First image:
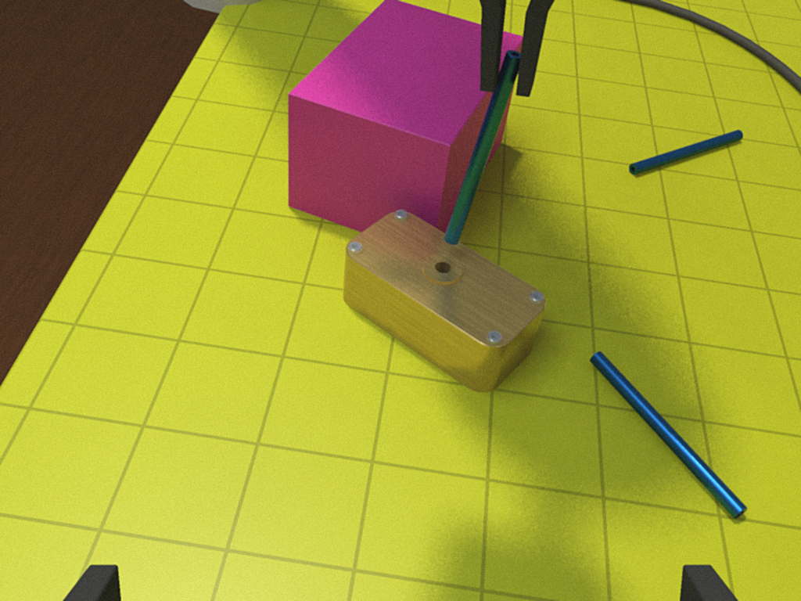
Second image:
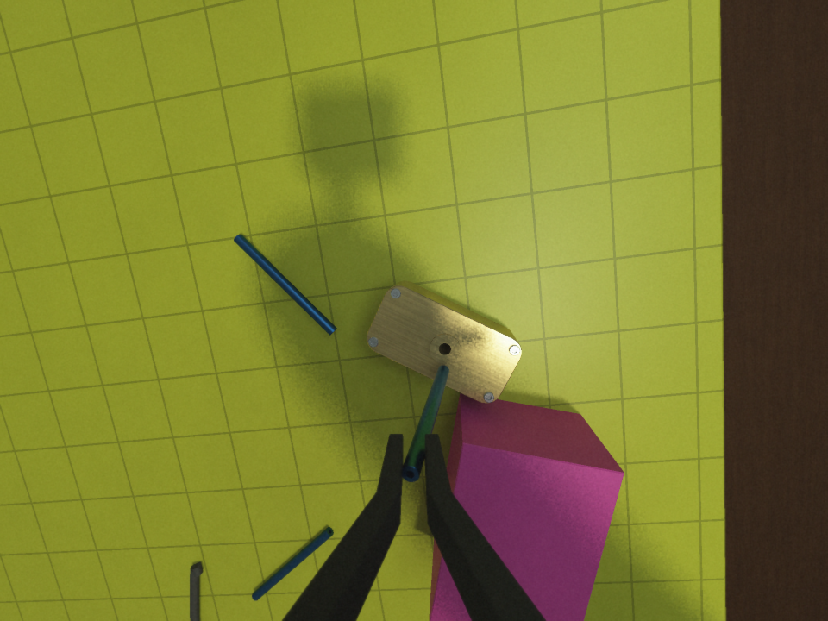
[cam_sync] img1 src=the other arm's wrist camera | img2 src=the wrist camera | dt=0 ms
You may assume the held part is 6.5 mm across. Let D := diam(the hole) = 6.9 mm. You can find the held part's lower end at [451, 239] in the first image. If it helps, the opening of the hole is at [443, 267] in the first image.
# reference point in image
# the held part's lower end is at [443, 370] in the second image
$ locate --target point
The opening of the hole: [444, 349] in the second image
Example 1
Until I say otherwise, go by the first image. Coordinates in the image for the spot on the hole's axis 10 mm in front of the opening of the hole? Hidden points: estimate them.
[446, 249]
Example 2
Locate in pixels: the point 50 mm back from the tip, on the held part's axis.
[486, 138]
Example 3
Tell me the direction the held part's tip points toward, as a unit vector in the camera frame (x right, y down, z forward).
[-0.23, 0.73, 0.65]
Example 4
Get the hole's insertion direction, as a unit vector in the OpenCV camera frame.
[-0.10, 0.69, 0.71]
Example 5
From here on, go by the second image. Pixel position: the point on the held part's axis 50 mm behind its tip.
[427, 419]
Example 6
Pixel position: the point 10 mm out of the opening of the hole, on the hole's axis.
[444, 354]
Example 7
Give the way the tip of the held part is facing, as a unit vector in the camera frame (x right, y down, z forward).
[0.21, -0.27, 0.94]
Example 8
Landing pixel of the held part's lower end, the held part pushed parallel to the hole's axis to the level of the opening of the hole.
[443, 366]
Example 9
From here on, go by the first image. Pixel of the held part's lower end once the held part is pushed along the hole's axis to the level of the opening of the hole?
[449, 252]
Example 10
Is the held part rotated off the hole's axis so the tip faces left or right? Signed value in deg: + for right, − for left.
-7
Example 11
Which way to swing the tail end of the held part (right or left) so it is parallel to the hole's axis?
left
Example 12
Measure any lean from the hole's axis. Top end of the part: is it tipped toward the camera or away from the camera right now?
away
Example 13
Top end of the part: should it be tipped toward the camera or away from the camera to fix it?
toward
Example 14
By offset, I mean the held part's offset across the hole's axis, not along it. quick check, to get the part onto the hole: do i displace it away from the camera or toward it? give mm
toward the camera, 10.0 mm
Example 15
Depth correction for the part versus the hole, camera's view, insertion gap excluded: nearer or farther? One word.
nearer
